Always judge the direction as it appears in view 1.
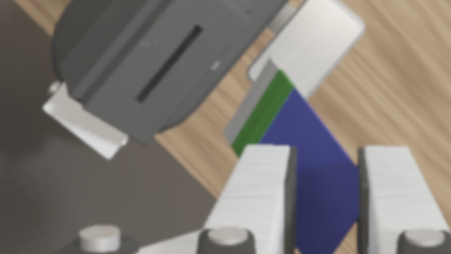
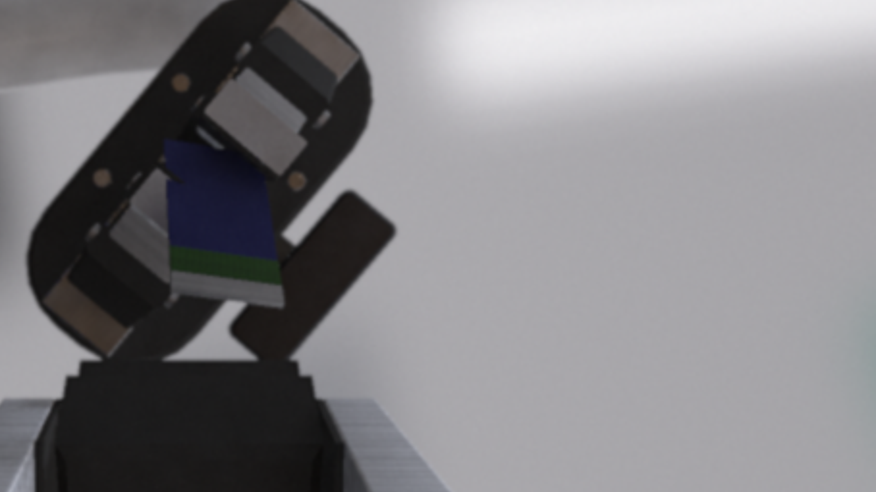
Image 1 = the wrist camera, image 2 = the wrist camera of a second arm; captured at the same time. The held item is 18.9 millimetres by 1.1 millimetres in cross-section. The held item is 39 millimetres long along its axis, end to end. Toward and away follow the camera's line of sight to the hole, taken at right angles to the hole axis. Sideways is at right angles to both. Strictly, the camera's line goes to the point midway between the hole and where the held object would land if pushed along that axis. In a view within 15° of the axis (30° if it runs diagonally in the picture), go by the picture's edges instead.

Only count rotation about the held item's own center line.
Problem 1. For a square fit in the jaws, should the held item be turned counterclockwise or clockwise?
Counterclockwise
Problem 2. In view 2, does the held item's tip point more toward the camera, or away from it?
Toward
